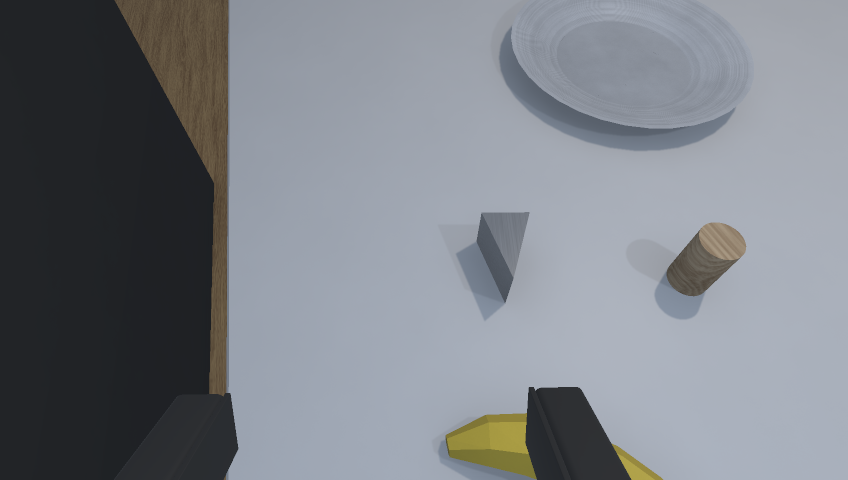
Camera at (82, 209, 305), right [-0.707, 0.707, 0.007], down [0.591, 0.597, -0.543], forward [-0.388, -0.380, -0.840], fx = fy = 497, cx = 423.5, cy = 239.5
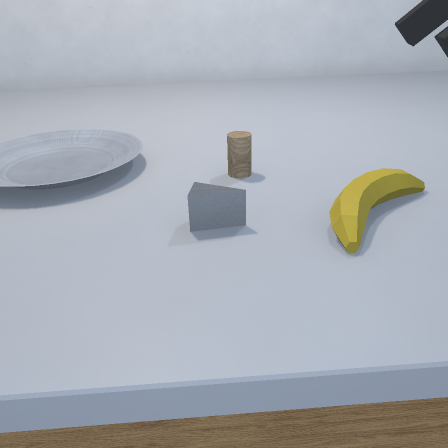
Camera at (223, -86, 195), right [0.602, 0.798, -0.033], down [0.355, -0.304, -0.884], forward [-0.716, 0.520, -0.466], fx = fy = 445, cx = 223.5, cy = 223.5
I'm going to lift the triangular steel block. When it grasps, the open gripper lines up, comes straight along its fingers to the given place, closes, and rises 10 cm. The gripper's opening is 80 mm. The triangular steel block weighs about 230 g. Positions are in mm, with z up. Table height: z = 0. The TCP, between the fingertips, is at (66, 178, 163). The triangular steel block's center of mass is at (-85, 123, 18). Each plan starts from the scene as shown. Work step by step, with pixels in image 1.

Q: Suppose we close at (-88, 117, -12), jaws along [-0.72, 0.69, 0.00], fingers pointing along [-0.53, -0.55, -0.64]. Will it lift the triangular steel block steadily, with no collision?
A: Open fingertips: (441, 262) and (549, 260)
Their height above the table: -12 mm
Way in: a finger hits the table at (559, 286).
Answer: No.

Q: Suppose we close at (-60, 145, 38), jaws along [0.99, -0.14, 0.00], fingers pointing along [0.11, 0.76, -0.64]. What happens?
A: Open fingertips: (459, 312) and (556, 243)
Their height above the table: 38 mm
Way in: clear.
The fingers overlap it by 8 mm from their tips.
Width at the pads: 15 mm
Once gripped, the pads press on it about 30° from head-on.
Weight: about 230 g
Center of mass: (504, 247)
That's more twist than the pads can resist.
Answer: It swings in the fingers, since they grip too far from its center of mass.

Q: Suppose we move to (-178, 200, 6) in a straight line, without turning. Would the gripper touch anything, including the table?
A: Path of the gripper's tip: (381, 417) to (669, 243)
Height above the table: 163 mm to 6 mm
After 217 mm, a finger hits the wooden cylinder at (725, 259).
Answer: Yes

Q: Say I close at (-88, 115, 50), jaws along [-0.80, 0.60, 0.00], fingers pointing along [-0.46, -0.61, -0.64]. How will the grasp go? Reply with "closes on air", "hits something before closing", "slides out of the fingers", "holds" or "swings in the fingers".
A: Open fingertips: (444, 217) and (567, 203)
Their height above the table: 50 mm
Way in: clear.
Between the pads: nothing. They close 9 mm to the side of it.
Answer: closes on air

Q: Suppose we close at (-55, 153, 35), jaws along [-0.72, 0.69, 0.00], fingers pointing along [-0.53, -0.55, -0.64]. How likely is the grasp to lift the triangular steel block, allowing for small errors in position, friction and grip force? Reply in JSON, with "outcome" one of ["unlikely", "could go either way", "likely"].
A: Open fingertips: (450, 293) and (581, 291)
Their height above the table: 35 mm
Way in: clear.
Between the pads: nothing. They close 7 mm short of it.
Answer: {"outcome": "unlikely"}
